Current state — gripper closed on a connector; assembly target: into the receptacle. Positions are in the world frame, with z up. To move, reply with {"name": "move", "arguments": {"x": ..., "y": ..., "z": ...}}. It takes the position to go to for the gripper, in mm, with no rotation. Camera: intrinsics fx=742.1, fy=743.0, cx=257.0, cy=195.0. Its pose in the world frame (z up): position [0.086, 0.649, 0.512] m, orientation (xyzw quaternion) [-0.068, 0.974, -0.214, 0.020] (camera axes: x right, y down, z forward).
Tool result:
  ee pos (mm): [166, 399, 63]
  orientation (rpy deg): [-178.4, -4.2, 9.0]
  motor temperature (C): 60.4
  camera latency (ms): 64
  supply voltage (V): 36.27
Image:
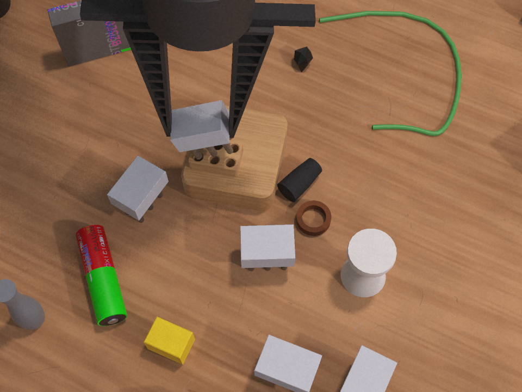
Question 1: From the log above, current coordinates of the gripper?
[166, 399, 63]
